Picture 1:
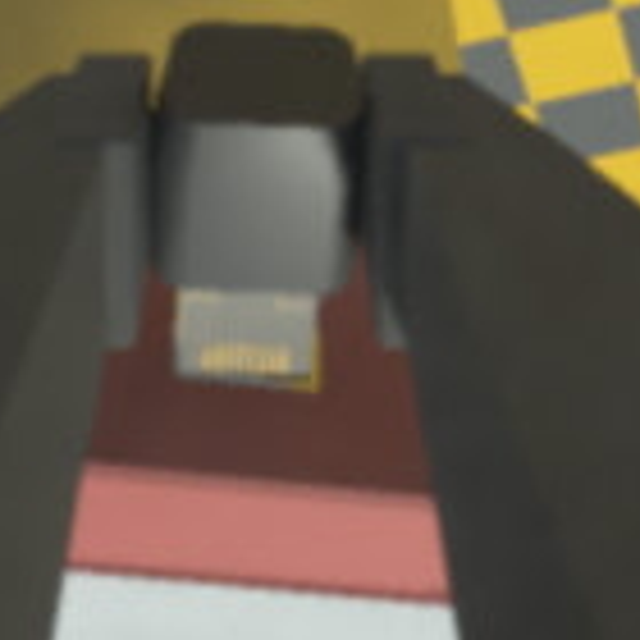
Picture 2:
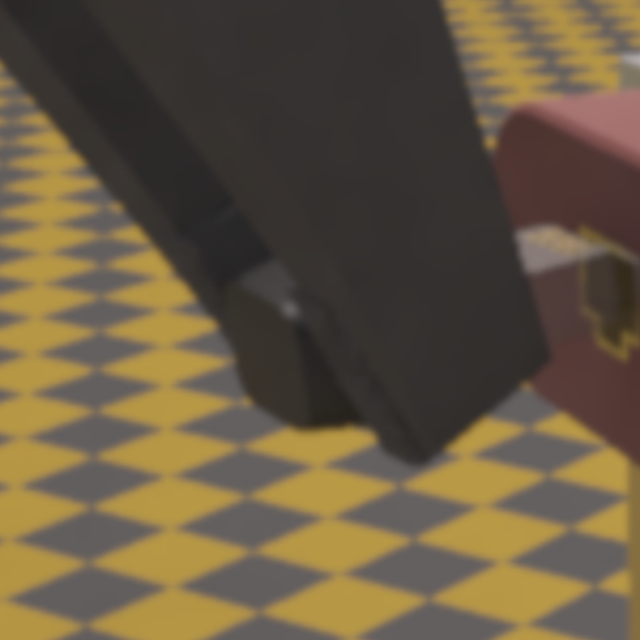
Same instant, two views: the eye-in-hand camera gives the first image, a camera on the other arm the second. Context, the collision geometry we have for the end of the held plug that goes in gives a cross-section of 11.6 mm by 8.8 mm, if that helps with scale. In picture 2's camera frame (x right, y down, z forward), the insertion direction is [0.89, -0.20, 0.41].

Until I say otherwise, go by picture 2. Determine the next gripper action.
Tilt the held plug's back end 6.5° up in the image and 5.4° farther from the camera, pivoting on its tip. Move the held plug 1.8 mm down in the image and 1.2 mm farther from the camera. Then slide it straight in.
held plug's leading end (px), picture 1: [245, 342]
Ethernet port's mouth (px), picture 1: [246, 339]
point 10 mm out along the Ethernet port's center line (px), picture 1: [265, 278]
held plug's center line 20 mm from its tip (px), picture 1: [255, 190]
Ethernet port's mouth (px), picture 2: [610, 286]
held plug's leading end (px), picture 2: [584, 270]
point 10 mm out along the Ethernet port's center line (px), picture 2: [514, 299]
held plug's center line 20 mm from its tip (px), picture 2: [398, 320]
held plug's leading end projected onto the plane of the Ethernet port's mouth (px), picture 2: [612, 266]
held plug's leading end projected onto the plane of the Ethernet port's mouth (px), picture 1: [240, 359]
